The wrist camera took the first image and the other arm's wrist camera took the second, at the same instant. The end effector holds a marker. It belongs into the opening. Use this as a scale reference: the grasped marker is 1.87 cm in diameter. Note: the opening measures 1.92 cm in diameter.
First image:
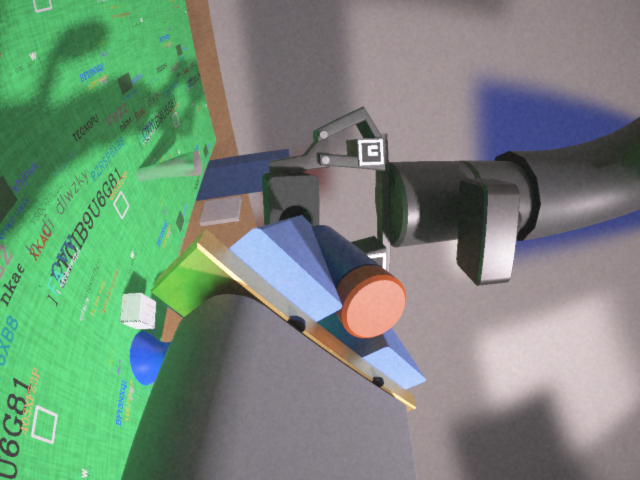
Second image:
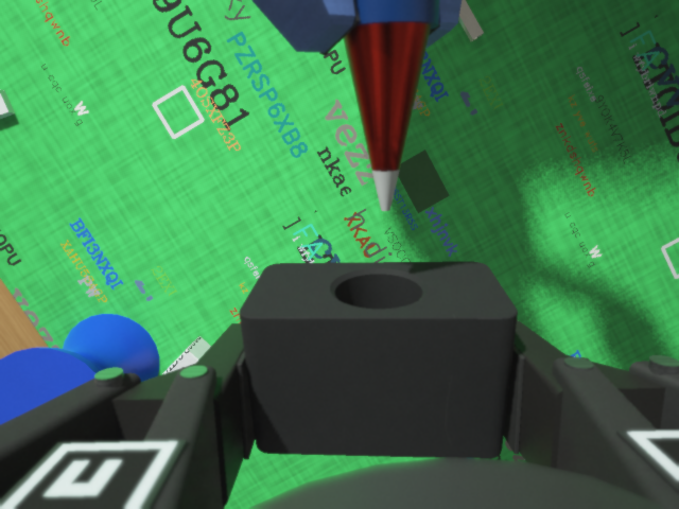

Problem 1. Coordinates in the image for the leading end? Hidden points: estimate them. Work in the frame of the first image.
(300, 226)

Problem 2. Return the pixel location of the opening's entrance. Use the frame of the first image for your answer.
(295, 222)

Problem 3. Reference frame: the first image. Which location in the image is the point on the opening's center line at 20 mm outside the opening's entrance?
(303, 231)

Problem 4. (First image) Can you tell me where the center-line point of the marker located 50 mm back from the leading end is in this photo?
(332, 261)

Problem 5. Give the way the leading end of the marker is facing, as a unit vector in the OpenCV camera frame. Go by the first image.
[-0.26, -0.30, 0.92]

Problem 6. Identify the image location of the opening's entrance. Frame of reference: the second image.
(378, 286)

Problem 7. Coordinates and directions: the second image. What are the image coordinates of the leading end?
(385, 209)

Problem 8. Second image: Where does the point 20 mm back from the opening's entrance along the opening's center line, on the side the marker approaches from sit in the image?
(377, 196)

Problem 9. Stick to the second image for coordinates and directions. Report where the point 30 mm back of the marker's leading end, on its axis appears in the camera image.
(385, 50)

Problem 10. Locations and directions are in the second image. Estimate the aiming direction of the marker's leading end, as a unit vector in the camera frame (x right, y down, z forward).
[0.04, 0.94, 0.35]

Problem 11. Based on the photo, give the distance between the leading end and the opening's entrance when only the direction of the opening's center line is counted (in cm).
1.69 cm

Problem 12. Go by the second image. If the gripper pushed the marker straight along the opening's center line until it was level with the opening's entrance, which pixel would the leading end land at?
(385, 284)

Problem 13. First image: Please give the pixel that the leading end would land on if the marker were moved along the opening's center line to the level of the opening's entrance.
(294, 219)

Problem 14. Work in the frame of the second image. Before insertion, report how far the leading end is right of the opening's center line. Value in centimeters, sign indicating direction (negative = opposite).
0.16

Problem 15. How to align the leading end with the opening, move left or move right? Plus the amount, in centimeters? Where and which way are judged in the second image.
Left, 0.16 cm

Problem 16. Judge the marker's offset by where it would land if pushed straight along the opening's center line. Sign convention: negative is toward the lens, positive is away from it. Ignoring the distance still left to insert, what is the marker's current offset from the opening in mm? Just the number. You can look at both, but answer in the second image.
0.9
